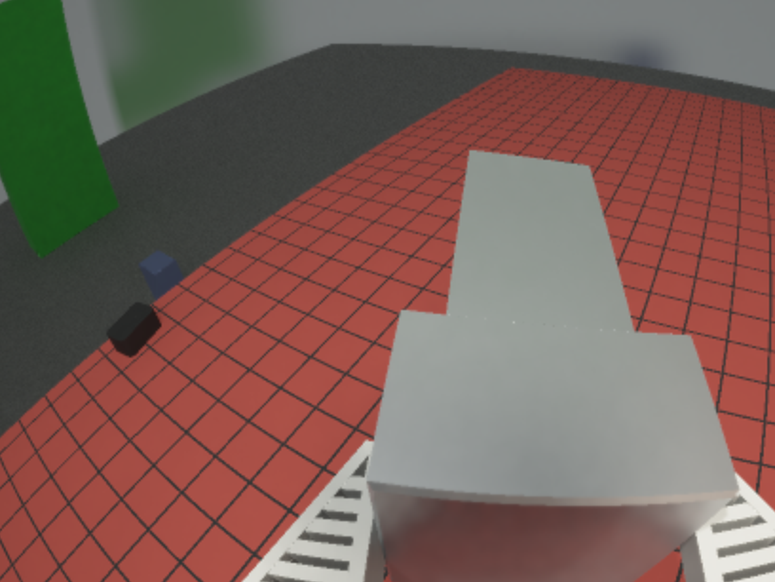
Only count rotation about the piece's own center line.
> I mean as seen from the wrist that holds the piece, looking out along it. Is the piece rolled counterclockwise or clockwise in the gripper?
clockwise
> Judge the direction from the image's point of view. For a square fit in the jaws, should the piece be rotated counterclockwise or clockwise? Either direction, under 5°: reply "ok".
counterclockwise
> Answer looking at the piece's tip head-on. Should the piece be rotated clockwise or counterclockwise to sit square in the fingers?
clockwise
